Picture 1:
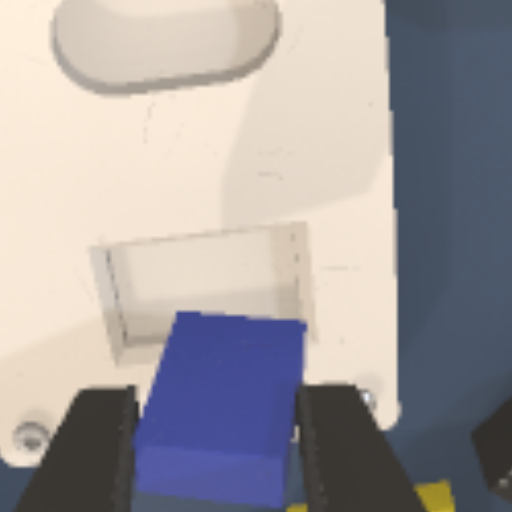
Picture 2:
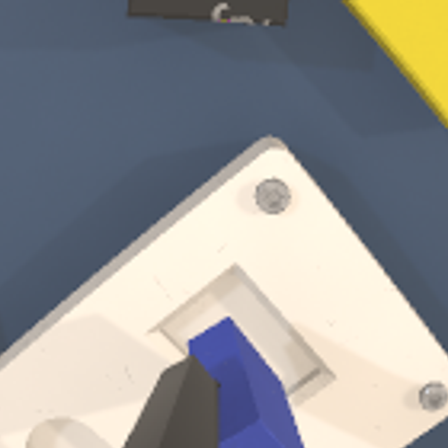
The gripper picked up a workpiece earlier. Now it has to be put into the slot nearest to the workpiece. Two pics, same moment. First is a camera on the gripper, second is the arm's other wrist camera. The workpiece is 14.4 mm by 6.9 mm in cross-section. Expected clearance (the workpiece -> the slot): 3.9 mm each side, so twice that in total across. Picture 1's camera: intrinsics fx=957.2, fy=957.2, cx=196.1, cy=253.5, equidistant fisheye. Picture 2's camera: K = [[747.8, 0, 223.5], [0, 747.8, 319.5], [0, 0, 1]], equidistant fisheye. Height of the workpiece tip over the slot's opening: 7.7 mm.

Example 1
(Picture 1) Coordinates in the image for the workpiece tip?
(241, 339)
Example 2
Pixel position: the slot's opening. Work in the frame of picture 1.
(206, 297)
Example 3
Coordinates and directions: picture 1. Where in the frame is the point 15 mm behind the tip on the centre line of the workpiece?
(219, 429)
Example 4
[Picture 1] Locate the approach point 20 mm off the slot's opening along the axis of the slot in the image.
(208, 408)
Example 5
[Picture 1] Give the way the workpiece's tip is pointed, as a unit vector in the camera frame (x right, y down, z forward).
[0.18, -0.53, 0.83]
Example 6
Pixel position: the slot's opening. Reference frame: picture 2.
(243, 357)
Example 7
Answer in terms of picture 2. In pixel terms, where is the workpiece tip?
(235, 361)
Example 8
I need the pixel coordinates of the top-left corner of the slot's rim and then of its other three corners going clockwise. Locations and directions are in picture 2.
(158, 335), (234, 276), (323, 377), (250, 429)
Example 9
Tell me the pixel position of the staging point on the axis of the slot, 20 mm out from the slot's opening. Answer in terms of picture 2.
(253, 430)
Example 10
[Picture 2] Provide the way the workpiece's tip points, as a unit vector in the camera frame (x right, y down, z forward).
[-0.16, -0.55, 0.82]
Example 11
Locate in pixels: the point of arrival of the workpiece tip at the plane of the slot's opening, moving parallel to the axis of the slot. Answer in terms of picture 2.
(232, 336)
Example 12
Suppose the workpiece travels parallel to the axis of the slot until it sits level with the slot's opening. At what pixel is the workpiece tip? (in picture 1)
(239, 300)
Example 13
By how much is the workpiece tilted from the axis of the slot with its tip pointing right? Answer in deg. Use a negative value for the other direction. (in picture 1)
+11
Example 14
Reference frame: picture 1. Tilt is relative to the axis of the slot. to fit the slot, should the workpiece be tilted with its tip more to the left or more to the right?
left
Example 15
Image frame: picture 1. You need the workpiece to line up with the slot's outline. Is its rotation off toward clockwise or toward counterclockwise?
It's off toward clockwise.
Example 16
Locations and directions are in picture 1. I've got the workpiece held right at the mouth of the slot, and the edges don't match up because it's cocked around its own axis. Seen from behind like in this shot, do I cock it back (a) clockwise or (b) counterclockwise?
b
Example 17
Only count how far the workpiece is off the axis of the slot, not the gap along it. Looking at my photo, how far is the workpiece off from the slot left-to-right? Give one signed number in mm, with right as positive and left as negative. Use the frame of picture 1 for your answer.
+3.8 mm
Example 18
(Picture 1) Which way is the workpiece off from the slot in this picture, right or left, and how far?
Right, 3.8 mm
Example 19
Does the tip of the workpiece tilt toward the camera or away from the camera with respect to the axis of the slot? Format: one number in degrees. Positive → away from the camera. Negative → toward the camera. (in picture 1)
-1
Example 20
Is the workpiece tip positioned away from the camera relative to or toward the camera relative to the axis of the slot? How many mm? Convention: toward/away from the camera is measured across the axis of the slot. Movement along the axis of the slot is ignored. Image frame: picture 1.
away, 0.6 mm
